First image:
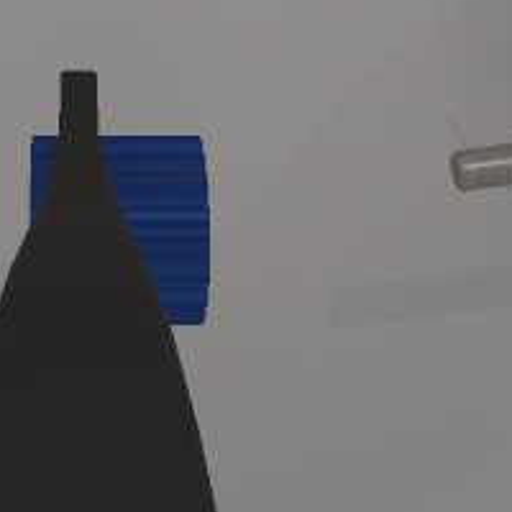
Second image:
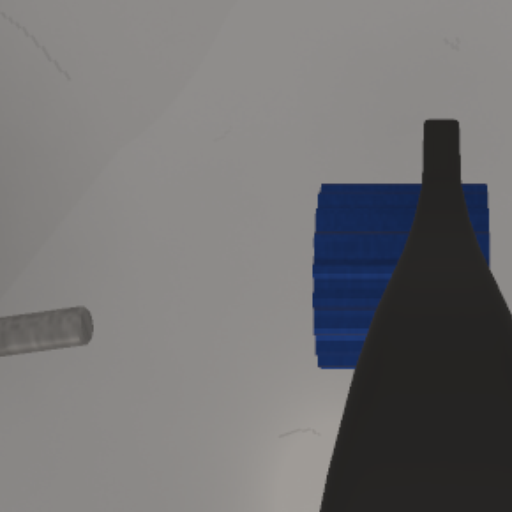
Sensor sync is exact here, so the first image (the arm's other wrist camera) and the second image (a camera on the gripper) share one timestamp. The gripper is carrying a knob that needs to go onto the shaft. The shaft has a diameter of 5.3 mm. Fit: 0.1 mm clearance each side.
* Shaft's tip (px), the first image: (455, 171)
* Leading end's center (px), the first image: (200, 229)
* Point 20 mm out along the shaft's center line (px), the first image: (297, 193)
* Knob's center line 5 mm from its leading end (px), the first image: (161, 229)
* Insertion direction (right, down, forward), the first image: [0.99, -0.14, -0.07]
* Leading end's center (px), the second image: (321, 275)
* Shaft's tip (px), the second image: (87, 325)
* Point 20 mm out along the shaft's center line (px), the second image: (232, 305)
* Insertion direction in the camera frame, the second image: [-0.99, 0.15, 0.06]
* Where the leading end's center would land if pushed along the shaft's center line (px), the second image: (79, 309)
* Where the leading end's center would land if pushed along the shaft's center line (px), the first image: (457, 195)
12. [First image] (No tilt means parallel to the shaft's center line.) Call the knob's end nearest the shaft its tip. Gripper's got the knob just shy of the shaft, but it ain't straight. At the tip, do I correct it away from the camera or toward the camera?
Toward
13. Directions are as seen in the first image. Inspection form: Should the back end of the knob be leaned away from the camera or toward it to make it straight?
The back end should be leaned 5° away from the camera.
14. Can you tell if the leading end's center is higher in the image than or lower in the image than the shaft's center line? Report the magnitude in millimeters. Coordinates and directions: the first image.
Lower, 2.9 mm
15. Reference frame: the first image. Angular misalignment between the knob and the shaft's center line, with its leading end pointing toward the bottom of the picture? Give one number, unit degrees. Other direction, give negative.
8
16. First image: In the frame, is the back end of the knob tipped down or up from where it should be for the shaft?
up
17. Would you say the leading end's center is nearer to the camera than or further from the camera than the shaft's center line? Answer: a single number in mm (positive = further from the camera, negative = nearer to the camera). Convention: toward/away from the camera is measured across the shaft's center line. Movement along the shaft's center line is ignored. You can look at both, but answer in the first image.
1.0
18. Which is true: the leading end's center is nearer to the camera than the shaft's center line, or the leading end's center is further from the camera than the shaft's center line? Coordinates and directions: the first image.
Further
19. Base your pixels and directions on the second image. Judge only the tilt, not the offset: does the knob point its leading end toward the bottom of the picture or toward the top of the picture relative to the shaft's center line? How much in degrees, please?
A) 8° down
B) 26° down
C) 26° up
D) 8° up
D
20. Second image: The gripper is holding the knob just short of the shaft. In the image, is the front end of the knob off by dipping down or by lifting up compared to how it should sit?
up
